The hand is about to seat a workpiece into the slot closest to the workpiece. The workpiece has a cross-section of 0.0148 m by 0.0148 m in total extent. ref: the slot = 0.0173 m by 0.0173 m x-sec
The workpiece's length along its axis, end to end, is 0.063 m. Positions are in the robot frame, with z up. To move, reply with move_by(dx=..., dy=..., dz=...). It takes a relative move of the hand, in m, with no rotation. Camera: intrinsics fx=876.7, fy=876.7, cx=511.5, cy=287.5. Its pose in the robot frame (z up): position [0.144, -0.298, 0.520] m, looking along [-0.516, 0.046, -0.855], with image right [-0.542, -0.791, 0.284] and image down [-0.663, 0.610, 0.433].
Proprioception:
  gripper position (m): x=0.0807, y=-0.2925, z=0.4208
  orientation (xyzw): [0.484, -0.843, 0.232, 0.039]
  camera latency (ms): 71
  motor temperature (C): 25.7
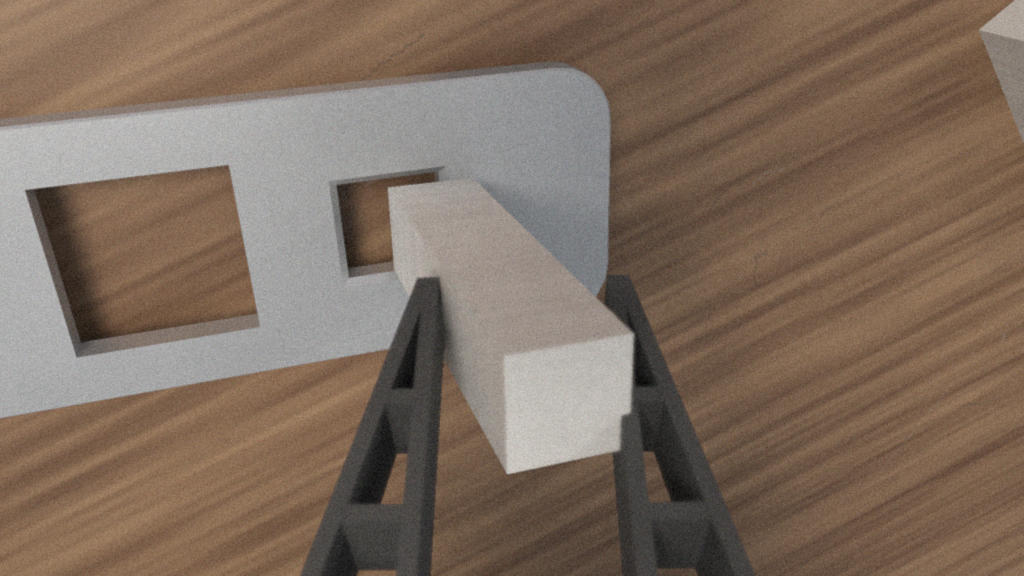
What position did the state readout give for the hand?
x=0.0807, y=-0.2925, z=0.4208

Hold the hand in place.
move_by(dx=0.0000, dy=0.0000, dz=0.0000)

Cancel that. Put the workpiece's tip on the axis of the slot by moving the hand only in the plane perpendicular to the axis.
move_by(dx=0.0035, dy=0.0057, dz=0.0000)
